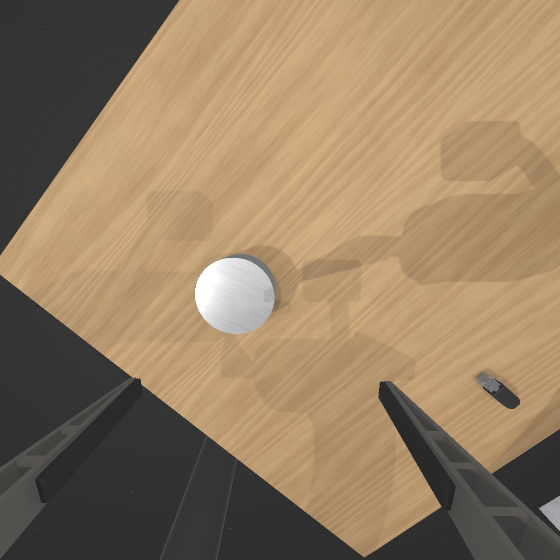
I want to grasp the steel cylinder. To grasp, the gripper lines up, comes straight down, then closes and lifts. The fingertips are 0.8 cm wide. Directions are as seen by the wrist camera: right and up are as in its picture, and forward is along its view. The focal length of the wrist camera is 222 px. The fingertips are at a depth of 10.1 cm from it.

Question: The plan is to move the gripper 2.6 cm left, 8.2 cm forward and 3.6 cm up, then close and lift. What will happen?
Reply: It's held firmly, and lifts cleanly.

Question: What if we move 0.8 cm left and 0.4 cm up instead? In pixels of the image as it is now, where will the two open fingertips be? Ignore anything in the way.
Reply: (124, 378) and (360, 381)

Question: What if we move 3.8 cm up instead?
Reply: (142, 303) and (378, 305)

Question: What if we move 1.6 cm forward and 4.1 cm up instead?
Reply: (160, 294) and (365, 296)

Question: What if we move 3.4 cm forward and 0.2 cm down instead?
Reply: (176, 362) and (353, 364)
